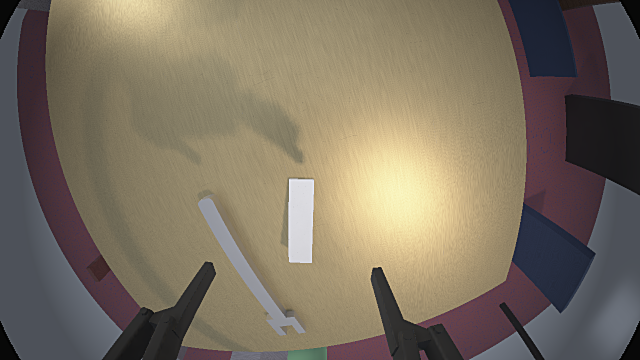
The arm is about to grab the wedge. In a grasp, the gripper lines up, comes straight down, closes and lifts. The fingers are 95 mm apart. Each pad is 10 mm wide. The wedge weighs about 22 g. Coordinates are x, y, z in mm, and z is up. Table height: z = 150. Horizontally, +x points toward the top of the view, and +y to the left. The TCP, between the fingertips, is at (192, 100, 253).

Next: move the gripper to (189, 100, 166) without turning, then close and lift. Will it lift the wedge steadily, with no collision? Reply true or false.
false
